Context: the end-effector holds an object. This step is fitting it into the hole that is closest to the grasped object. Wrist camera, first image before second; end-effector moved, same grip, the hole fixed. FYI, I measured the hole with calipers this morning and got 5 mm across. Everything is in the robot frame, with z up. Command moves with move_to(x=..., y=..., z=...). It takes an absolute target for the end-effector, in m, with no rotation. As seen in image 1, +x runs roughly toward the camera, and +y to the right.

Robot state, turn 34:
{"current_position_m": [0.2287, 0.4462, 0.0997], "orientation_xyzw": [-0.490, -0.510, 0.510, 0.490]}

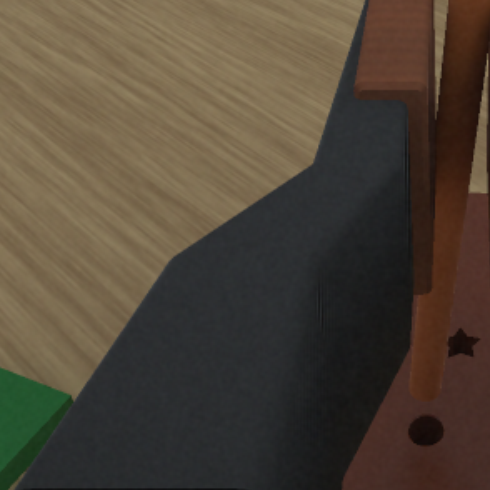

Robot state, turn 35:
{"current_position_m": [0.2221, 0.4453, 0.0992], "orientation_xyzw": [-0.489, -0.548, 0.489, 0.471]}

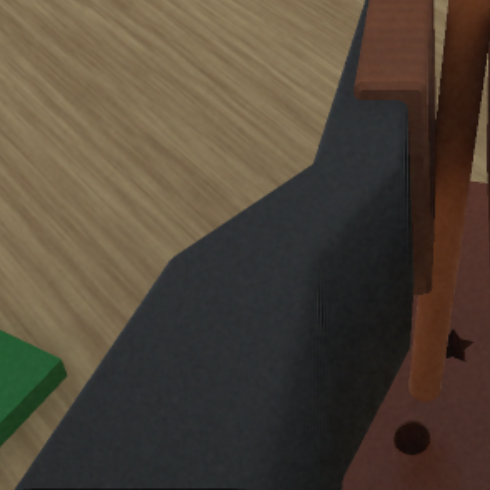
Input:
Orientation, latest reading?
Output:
[-0.489, -0.548, 0.489, 0.471]

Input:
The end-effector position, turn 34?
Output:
[0.2287, 0.4462, 0.0997]

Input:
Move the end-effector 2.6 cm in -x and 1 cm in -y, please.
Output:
move_to(x=0.1961, y=0.4353, z=0.0992)
